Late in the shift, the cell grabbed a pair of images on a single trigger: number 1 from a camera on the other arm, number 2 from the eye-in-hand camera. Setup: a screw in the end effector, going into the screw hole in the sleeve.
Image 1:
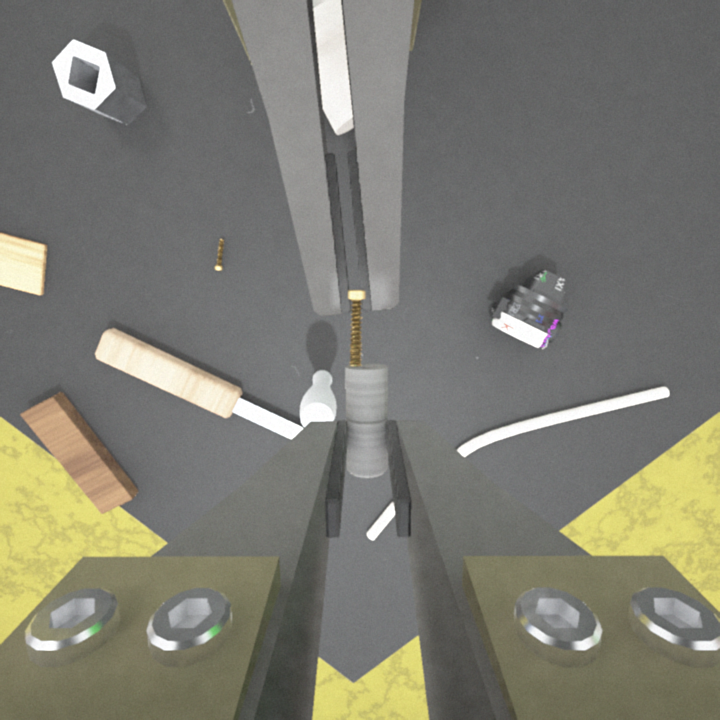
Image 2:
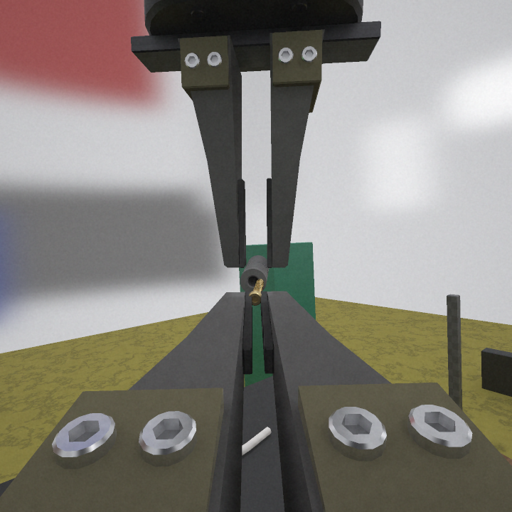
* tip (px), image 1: (355, 365)
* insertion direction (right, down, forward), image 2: [0.08, -0.20, 0.98]
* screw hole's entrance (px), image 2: (253, 281)
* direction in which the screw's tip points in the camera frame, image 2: [0.11, -0.22, 0.97]
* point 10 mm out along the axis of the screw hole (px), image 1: (366, 325)
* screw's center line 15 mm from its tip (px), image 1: (356, 303)
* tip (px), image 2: (260, 282)
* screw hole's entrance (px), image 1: (366, 366)
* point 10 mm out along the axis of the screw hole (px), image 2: (250, 289)
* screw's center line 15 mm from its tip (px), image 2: (255, 296)
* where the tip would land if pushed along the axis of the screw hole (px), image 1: (355, 366)
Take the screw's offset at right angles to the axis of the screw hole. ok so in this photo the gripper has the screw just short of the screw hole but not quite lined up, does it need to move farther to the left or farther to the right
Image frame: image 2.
farther to the left
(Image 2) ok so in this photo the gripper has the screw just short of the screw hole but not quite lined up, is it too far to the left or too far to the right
too far to the right
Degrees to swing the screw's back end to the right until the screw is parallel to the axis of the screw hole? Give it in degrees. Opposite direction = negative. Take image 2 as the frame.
+1
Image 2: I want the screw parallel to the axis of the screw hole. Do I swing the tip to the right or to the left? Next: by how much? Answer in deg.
left, 1°
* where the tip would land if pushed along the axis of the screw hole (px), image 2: (260, 282)
